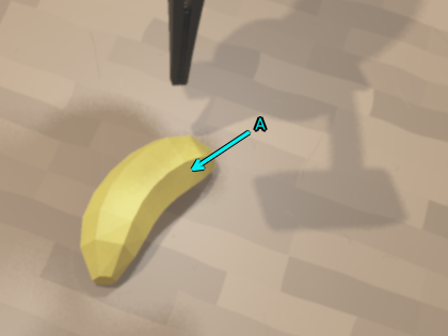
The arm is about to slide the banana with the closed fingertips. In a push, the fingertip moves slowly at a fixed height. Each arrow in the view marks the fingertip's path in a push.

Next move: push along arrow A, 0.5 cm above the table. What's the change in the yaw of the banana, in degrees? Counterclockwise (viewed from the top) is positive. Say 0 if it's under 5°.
0
